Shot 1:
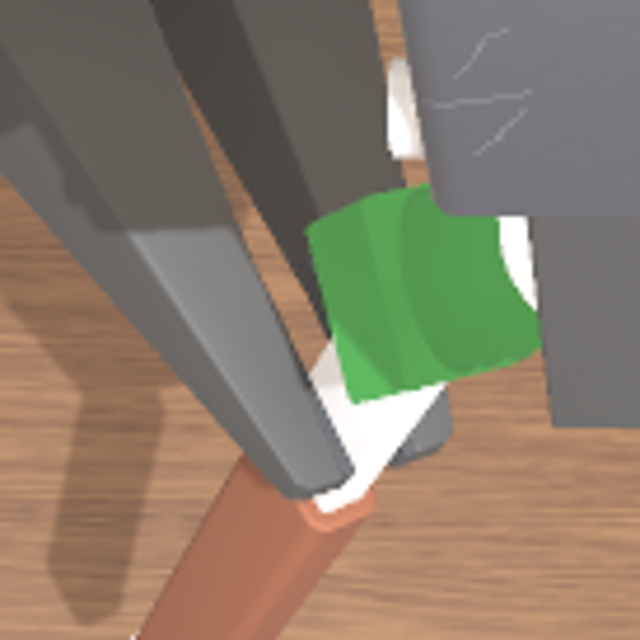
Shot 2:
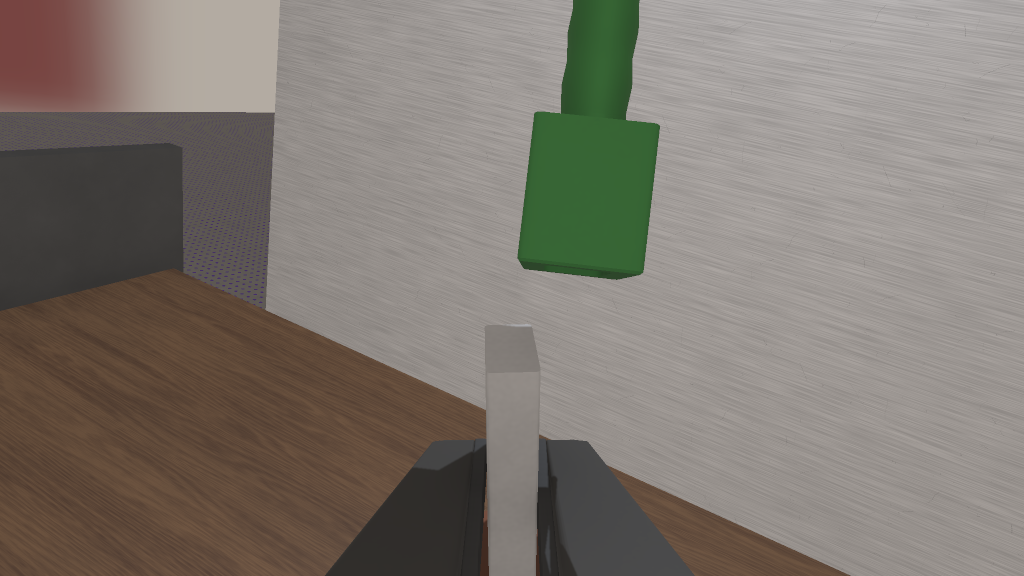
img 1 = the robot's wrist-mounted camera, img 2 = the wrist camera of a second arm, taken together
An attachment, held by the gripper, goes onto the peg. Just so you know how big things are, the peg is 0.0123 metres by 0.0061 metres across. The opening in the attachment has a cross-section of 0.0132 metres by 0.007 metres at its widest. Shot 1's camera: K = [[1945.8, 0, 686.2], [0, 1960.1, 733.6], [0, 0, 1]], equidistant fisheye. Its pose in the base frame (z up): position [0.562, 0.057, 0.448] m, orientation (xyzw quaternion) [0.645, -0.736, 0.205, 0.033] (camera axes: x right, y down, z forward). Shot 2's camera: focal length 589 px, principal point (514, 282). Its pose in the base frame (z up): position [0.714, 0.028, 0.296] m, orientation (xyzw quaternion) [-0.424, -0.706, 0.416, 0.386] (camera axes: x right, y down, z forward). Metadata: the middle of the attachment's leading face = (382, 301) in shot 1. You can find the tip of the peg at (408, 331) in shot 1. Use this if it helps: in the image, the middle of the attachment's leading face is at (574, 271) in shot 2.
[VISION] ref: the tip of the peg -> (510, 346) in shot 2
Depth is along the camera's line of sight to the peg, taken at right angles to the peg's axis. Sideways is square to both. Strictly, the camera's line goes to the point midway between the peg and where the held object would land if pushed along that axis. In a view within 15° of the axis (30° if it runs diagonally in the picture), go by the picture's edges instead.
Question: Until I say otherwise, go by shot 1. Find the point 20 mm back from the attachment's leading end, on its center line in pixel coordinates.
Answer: (465, 273)
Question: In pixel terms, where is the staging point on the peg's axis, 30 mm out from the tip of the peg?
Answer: (518, 174)
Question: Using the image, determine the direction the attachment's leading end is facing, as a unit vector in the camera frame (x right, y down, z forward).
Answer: [-0.52, -0.06, 0.85]
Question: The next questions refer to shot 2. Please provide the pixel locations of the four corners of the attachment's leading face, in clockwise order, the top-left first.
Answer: (516, 260), (644, 275), (618, 280), (522, 269)
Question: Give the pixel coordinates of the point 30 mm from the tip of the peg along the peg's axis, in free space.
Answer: (511, 82)
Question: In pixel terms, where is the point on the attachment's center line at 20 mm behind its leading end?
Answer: (594, 97)
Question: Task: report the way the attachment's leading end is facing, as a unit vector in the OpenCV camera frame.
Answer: [-0.12, 0.99, -0.02]
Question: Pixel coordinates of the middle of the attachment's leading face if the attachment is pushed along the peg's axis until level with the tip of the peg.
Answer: (571, 347)
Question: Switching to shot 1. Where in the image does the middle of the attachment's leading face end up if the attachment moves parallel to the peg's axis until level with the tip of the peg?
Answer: (351, 348)
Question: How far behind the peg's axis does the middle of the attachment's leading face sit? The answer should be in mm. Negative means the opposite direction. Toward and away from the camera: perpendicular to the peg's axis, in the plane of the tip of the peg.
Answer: -6
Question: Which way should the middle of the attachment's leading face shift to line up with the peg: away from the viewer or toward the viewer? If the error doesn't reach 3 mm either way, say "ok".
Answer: Away
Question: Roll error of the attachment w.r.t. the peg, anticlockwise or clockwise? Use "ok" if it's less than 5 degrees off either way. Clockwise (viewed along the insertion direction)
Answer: Clockwise
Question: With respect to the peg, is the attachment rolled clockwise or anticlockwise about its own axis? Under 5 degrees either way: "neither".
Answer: Clockwise
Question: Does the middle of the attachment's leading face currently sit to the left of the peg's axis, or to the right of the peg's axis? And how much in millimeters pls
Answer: Left, 4 mm
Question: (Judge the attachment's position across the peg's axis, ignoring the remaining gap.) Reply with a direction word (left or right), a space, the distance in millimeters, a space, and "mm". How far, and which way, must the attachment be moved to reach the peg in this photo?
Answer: right 4 mm
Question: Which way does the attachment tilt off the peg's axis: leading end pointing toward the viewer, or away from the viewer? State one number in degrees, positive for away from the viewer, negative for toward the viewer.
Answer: 18.2
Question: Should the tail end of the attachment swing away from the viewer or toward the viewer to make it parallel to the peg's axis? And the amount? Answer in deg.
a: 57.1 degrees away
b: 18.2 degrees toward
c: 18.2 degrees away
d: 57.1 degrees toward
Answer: c
